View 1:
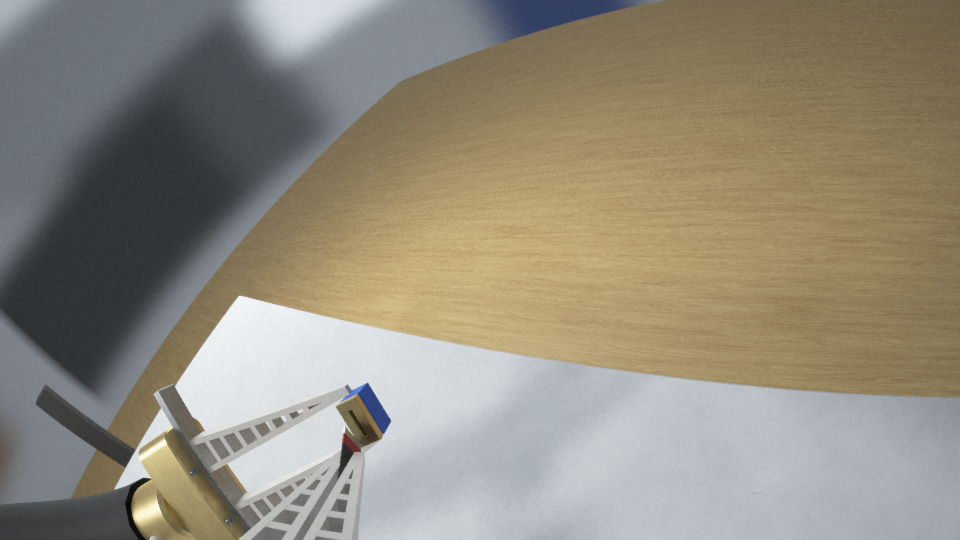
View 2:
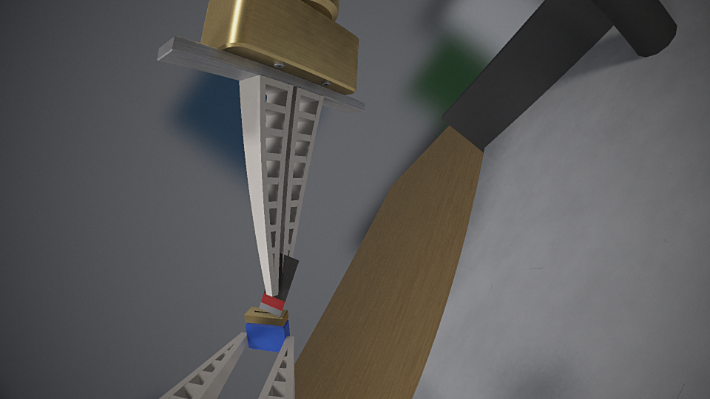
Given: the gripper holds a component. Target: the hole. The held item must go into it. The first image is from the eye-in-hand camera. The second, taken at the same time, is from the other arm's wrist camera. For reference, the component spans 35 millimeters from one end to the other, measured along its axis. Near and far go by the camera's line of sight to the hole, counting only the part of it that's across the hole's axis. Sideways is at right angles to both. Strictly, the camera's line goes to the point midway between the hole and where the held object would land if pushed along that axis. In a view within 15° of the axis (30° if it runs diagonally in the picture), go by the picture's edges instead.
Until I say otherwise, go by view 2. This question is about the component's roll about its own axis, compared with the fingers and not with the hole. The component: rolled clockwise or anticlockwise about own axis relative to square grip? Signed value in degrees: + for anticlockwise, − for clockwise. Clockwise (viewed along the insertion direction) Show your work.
Across its leading end, its midline runs from [259, 308] to [280, 316]
Square in the fingers, that would run from [262, 306] to [277, 318]
So it's rolled about 28° anticlockwise
Final answer: 28

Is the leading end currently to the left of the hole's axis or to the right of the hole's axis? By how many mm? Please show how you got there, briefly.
Leading end at [269, 312], hole at [266, 312]
Gap along the axis ≈ 2.3 mm
Pushed straight in, it lands at [270, 316]
Its miss has a component of 3.4 px to the right
Scale that way ≈ 1.79 px/mm
Offset = 3.4 / 1.79 = 1.9 mm
Final answer: 1.9 mm right

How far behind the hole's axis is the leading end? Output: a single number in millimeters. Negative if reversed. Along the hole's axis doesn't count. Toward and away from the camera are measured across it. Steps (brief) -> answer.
View 2: leading end at [269, 312], hole at [266, 312]
View 1: leading end at [352, 435], hole at [357, 423]
Let g be the gap along the axis, d the offset away from view 2's camera, and s the offset to the right in view 2
s ≈ 1.9 mm
In view 2 it looks -0.3 mm out along the axis: 0.9 g + 0.44 d = -0.3
In view 1 it looks 5.9 mm out along the axis: 0.5 g - 0.87 d + 0.07 s = 5.9
Solving: g = 2.3 mm, d = -5.3 mm
Final answer: -5.3

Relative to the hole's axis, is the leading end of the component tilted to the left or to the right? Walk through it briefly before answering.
Leading end at [269, 312]
30 mm back along its center line: [285, 263]
If it were straight, that would be at [265, 260]
The difference has a component of 19.2 px to the right
At about 1.93 px/mm, that's 19.2 / 1.93 = 9.9 mm
Its back end leans asin(9.9 / 30) = 19° that way, so its leading end points to the left
Final answer: left
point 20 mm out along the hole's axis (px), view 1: [343, 442]
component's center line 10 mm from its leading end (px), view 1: [351, 450]
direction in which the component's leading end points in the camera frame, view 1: [-0.17, -0.33, 0.93]
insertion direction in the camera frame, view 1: [0.02, -0.05, 1.00]
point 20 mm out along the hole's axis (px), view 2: [263, 279]
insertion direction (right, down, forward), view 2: [-0.01, 1.00, 0.10]
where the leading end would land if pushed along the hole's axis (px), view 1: [354, 433]
